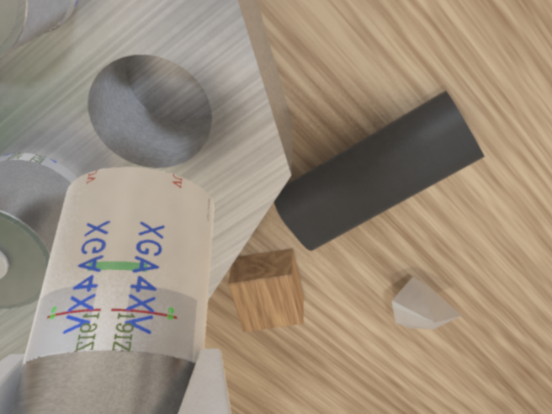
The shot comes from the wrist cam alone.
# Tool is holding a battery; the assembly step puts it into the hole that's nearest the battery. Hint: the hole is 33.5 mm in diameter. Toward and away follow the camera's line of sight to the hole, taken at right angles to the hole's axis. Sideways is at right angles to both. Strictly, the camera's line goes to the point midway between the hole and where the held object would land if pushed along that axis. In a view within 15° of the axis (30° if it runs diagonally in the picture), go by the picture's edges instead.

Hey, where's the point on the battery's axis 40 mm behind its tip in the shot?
(114, 386)

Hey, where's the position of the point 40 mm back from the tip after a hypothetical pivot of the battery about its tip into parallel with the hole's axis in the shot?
(77, 332)

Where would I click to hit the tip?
(143, 204)

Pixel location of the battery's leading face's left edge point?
(68, 187)

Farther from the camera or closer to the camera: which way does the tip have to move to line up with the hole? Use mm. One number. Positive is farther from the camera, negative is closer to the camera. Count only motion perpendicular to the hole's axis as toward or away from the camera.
-7.0

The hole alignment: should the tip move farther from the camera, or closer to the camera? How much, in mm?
Closer, 7.0 mm

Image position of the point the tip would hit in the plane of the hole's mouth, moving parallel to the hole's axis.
(170, 150)

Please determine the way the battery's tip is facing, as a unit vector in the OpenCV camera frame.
[-0.05, -0.83, 0.56]

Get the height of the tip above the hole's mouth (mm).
28.4 mm

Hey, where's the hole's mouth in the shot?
(150, 114)

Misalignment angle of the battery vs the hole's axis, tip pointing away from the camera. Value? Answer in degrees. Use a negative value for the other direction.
-23

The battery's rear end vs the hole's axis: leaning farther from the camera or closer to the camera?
Farther

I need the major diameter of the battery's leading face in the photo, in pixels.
147 px

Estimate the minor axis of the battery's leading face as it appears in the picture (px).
68 px

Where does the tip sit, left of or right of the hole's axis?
Right

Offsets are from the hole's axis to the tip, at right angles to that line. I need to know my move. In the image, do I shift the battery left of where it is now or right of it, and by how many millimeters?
Left of it, 9.5 mm

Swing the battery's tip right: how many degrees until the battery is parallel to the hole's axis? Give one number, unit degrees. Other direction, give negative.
17

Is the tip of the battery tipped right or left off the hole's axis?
Left

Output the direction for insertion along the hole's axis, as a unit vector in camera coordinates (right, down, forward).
[-0.02, -0.46, 0.89]

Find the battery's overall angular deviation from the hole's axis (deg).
29 degrees

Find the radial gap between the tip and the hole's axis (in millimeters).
11.8 mm
